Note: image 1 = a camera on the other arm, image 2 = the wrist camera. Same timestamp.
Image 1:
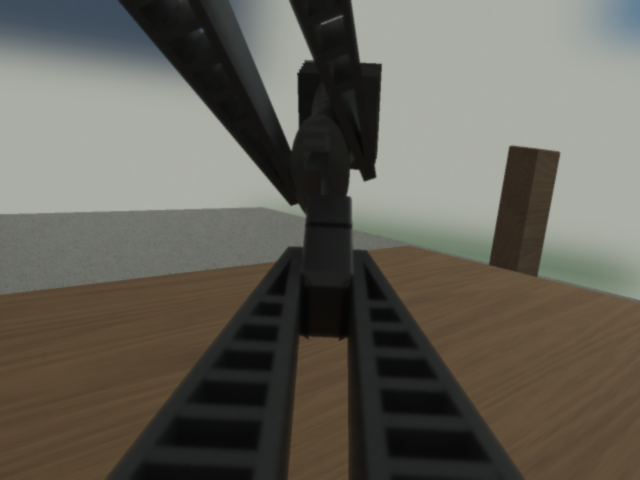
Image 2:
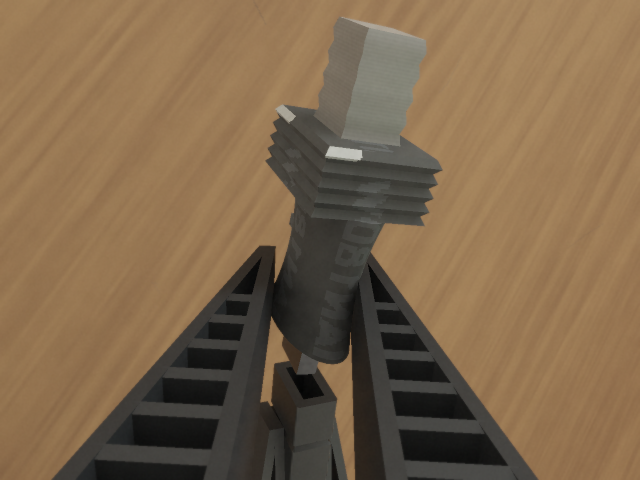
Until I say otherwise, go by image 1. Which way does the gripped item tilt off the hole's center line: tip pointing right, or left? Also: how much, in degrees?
7.9° left
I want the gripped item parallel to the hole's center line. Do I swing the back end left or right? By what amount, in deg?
7.9° left
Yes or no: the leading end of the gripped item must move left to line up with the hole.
no
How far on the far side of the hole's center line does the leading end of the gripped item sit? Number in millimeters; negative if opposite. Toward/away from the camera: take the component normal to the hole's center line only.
-3
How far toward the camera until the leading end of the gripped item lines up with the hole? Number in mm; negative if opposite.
-3
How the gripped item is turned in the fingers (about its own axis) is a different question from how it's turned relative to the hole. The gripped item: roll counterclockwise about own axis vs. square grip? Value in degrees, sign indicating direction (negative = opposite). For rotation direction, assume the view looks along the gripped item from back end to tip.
20.8
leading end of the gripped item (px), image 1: (313, 190)
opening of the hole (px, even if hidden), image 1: (328, 226)
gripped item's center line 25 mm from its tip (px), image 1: (332, 135)
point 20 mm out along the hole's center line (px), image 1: (330, 174)
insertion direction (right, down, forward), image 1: [-0.03, 0.57, -0.82]
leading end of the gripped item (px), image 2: (297, 359)
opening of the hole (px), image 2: (304, 381)
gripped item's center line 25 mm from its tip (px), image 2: (330, 230)
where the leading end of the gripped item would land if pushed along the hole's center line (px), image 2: (294, 394)
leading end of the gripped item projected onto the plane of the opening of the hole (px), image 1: (311, 211)
